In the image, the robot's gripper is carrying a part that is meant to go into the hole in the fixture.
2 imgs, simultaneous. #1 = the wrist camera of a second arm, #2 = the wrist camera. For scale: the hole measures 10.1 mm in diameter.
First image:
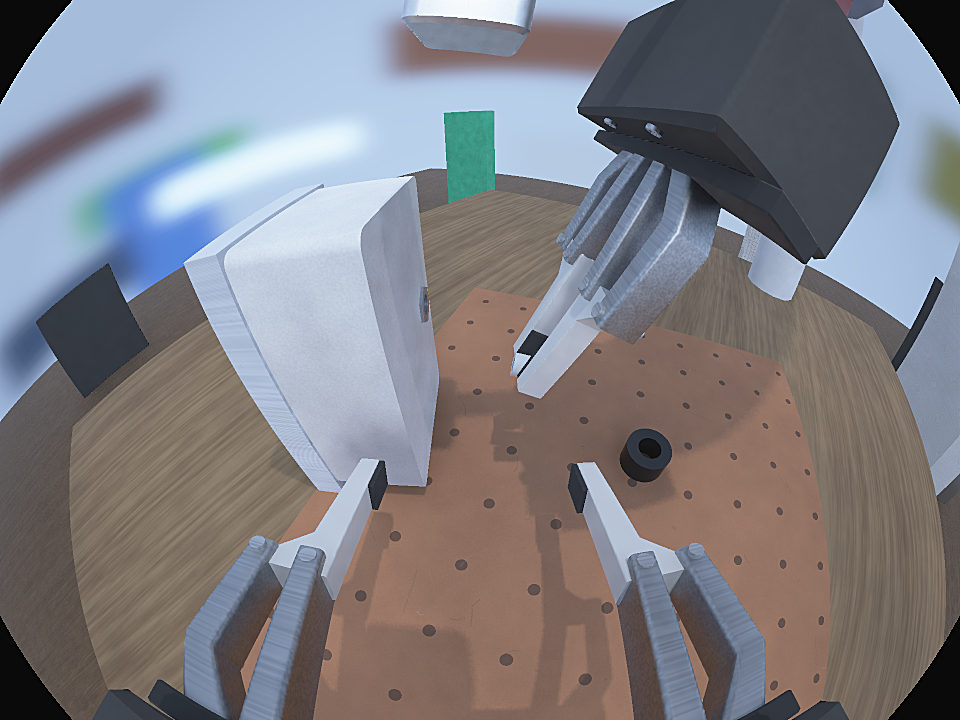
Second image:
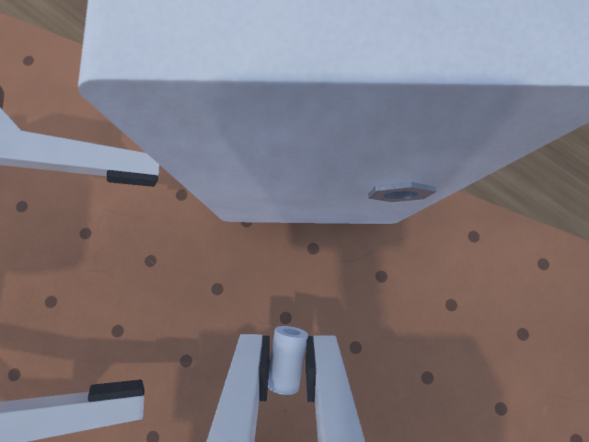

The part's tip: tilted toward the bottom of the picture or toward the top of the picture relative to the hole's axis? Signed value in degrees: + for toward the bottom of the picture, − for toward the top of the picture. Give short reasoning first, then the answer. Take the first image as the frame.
Tip at x=513, y=364
10 mm back along its center line: x=536, y=369
If it were straight, that would be at x=536, y=363
The difference has a component of 5.4 px toward the bottom of the picture
At about 2.38 px/mm, that's 5.4 / 2.38 = 2.3 mm
Its back end leans asin(2.3 / 10) = 13° that way, so its tip points toward the top of the picture
Answer: -13
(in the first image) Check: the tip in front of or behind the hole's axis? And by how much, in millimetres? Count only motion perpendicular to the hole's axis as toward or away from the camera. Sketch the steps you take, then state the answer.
The first image: tip at x=513, y=364, hole at x=425, y=304
The second image: tip at x=291, y=331, hole at x=400, y=195
Let g be the gap along the axis, d the offset away from the first image's camera, and s the offset downward in the first image
s ≈ 27.0 mm
In the first image it looks 35.1 mm out along the axis: 0.98 g + 0.18 d - 0.02 s = 35.1
In the second image it looks -32.5 mm across the axis (right is positive): 0.6 d - 0.8 s = -32.5
Solving: g = 39.7 mm, d = -18.2 mm
Answer: 18.2 mm in front
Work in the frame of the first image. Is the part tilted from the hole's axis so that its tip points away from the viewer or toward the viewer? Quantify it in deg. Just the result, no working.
1 deg away
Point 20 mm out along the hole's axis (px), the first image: x=468, y=303
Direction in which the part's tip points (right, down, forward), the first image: [-0.98, -0.22, 0.02]
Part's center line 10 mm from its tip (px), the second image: x=286, y=364
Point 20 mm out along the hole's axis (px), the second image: x=403, y=266
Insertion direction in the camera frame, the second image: [0.01, -0.99, 0.17]
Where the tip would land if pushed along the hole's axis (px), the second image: x=293, y=201
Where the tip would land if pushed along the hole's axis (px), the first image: x=419, y=365
